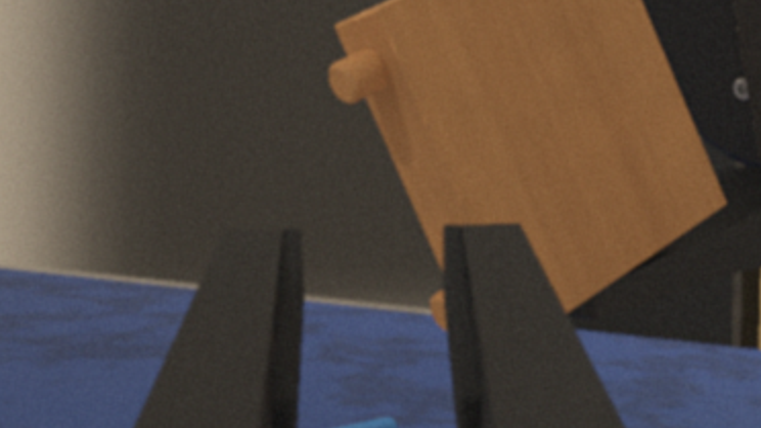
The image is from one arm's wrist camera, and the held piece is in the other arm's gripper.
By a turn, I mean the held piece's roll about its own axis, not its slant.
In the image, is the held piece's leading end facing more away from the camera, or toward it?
Toward
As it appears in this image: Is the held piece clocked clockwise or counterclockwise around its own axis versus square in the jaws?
Counterclockwise
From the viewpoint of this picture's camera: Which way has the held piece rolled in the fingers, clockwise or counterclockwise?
Counterclockwise
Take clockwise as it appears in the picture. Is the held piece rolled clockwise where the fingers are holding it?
No
